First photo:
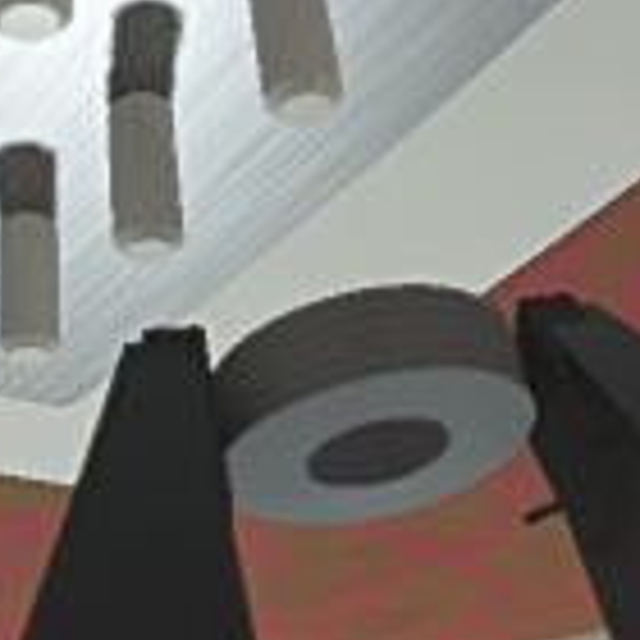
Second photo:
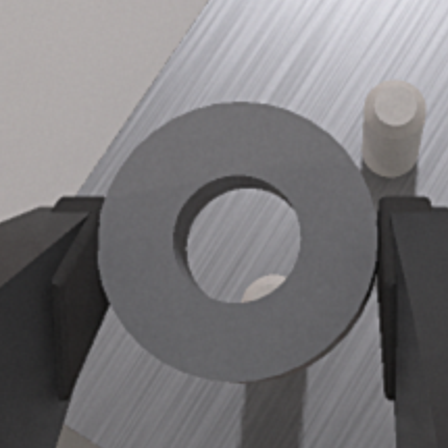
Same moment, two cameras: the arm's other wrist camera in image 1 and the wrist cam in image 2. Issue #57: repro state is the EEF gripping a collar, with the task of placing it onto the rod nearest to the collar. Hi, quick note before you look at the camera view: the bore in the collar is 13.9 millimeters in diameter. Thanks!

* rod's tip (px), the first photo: (305, 110)
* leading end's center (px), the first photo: (359, 372)
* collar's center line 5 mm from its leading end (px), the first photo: (369, 415)
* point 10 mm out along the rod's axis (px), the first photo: (318, 187)
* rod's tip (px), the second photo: (273, 305)
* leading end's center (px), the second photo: (246, 248)
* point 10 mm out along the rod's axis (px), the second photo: (269, 291)
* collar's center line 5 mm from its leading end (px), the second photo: (241, 242)
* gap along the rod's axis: 31.4 mm
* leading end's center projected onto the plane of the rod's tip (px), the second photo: (262, 298)
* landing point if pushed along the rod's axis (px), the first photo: (318, 114)
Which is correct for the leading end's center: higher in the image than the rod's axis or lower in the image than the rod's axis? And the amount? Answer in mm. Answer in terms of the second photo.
0.9 mm higher
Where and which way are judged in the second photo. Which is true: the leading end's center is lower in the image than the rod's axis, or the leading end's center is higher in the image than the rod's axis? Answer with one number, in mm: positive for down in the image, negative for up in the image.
-0.9
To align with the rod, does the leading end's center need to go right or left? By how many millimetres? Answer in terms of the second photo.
1.5 mm right
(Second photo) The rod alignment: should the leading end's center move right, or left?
right
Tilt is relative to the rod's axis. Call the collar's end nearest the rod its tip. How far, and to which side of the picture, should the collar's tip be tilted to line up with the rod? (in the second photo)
3° to the left
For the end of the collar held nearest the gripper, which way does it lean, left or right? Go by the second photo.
left
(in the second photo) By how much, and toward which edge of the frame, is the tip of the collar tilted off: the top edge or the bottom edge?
6° toward the top edge
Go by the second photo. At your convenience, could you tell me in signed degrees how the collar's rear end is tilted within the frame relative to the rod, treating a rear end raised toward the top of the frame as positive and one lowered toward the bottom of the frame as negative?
-6°
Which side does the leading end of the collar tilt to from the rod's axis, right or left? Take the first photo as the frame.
left
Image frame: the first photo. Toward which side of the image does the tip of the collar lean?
Left
